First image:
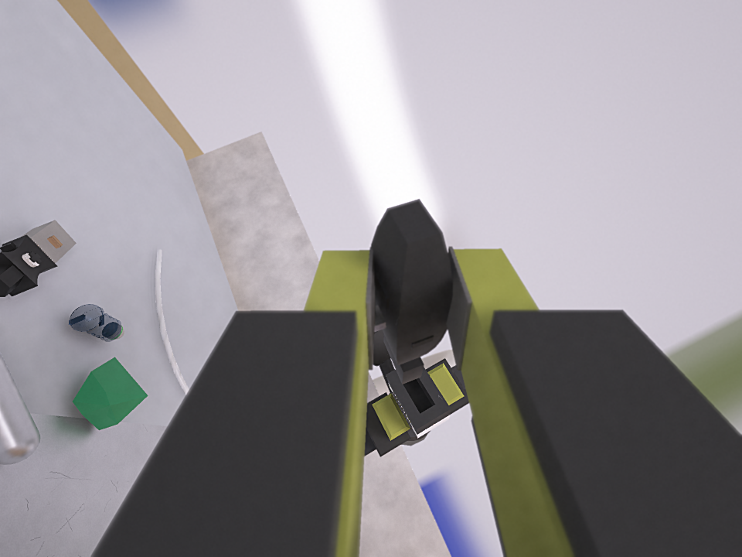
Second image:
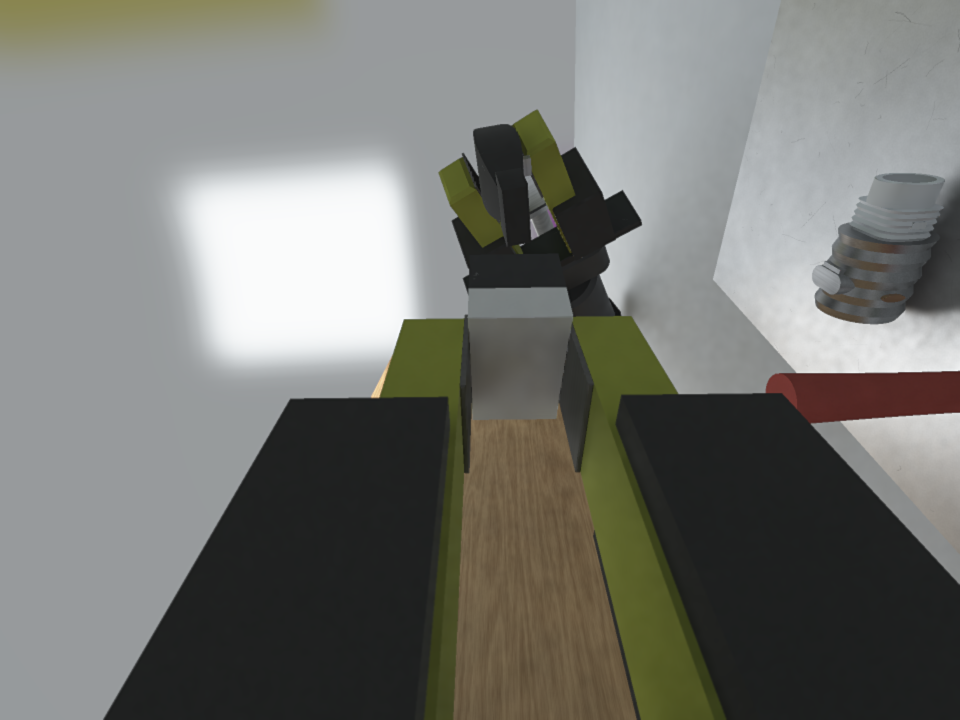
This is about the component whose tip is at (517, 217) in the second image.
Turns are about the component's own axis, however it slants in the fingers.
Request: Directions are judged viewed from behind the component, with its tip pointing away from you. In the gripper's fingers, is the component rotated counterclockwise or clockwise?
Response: counterclockwise
